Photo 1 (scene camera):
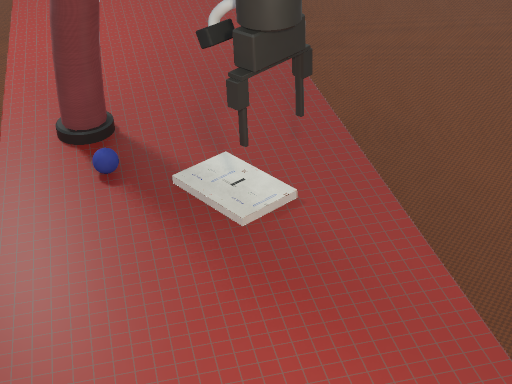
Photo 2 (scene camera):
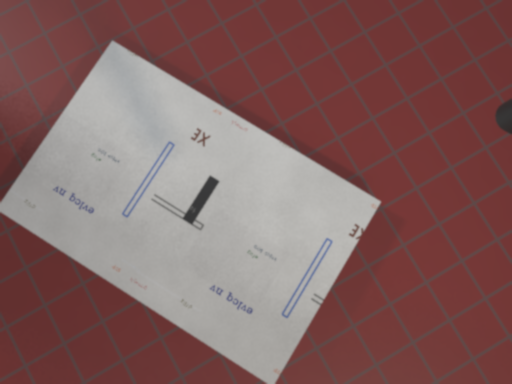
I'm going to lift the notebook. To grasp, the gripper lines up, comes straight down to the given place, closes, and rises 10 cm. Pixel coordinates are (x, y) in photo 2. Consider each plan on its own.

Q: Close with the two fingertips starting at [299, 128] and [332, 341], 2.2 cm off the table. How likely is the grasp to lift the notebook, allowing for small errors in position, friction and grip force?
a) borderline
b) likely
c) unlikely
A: c

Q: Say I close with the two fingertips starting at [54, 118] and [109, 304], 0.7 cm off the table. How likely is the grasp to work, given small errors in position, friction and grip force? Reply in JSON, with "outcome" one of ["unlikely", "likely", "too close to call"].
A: {"outcome": "unlikely"}
